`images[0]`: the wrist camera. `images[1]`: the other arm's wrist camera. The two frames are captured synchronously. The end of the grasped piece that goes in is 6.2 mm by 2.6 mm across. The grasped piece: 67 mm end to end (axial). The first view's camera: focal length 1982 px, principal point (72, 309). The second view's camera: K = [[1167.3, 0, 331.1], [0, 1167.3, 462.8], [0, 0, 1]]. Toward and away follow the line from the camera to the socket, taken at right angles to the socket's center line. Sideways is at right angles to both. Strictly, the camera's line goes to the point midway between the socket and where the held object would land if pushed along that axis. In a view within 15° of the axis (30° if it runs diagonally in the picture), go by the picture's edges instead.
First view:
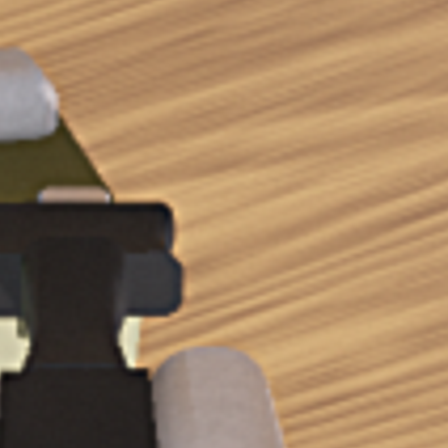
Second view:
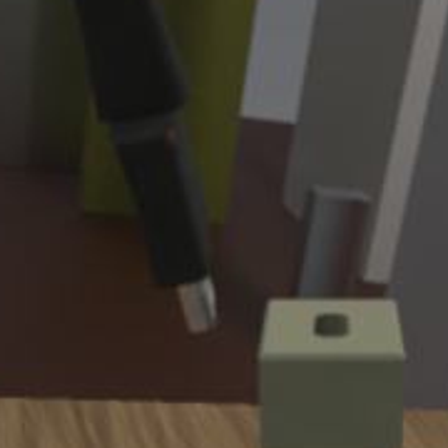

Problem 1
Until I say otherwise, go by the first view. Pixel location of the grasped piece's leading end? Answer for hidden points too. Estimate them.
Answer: (73, 202)
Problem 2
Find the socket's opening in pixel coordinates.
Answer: (54, 322)
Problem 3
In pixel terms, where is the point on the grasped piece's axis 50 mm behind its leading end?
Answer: (75, 430)
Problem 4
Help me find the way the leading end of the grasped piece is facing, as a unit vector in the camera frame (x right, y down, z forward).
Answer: [0.00, -0.34, 0.94]
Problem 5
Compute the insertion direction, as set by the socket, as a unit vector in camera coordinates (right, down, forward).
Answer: [-0.27, -0.48, 0.83]
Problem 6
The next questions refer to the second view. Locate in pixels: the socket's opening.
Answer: (331, 325)
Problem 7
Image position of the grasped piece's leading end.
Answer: (202, 313)
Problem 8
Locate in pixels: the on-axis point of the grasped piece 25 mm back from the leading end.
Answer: (134, 65)
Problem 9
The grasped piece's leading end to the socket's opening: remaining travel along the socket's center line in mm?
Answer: 1 mm
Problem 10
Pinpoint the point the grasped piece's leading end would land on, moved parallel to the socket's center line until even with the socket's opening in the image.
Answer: (202, 323)
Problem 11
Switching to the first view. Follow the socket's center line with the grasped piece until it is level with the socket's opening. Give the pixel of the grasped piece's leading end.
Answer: (70, 197)
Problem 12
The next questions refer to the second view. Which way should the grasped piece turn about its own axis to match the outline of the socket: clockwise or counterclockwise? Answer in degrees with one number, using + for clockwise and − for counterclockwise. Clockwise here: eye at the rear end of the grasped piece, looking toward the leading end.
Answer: 4
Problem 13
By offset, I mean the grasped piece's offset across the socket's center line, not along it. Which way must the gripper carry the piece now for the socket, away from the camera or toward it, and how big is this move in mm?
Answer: Toward the camera, 1 mm.
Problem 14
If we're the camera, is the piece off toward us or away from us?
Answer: away from us
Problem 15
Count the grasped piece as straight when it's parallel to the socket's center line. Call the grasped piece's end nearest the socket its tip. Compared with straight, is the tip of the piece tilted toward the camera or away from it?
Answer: The tip is tilted 16° away from the camera.
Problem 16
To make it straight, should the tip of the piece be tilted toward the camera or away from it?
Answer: The tip should be tilted 16° toward the camera.
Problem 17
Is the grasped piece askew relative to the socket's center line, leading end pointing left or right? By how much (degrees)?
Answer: right, 10°
